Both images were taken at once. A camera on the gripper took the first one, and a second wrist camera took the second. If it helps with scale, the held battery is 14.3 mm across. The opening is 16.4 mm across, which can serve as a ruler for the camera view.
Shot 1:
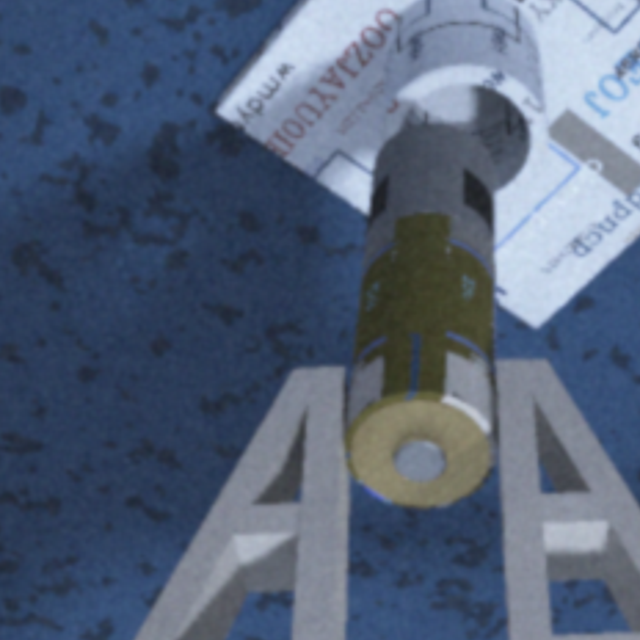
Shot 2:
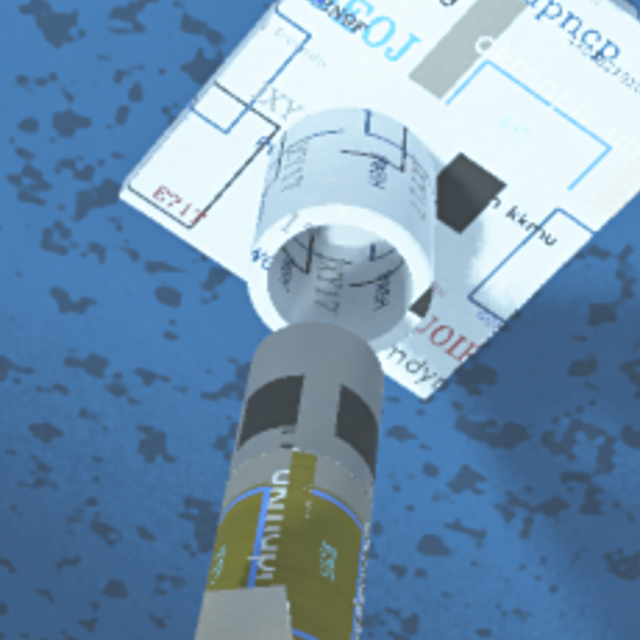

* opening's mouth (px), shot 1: [464, 142]
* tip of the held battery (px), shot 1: [433, 175]
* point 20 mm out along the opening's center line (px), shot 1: [467, 235]
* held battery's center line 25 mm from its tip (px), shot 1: [427, 298]
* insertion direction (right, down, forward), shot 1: [-0.01, -0.66, 0.75]
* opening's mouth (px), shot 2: [339, 285]
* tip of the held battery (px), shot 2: [317, 372]
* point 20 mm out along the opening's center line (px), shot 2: [326, 405]
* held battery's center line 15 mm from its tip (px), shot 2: [302, 473]
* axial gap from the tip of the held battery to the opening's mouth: 10 mm
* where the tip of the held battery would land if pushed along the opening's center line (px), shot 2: [324, 313]
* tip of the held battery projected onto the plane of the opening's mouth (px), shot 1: [433, 129]
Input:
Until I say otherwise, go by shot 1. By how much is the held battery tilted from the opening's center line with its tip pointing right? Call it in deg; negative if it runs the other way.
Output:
1.3
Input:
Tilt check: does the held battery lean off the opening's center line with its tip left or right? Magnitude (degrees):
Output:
1.3 deg right
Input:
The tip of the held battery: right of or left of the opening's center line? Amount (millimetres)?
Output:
4 mm left
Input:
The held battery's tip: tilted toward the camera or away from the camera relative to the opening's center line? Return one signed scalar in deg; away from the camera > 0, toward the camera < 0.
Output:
1.5
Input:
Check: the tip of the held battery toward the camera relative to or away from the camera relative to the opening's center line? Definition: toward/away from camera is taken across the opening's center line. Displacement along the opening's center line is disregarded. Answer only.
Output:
toward
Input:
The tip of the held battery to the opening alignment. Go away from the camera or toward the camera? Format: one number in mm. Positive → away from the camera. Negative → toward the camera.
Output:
2
